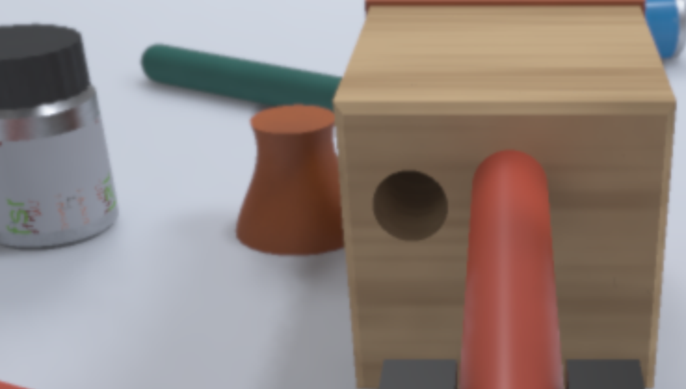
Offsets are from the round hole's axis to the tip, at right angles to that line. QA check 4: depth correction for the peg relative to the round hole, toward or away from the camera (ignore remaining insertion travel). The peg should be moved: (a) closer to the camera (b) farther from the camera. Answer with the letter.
b

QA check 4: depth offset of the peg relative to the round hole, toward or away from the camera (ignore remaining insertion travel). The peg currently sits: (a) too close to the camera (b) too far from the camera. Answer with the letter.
a

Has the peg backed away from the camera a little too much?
No

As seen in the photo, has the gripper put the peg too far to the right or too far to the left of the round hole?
It has put it too far to the right.

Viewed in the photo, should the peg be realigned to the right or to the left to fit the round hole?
Left

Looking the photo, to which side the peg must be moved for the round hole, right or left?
Left
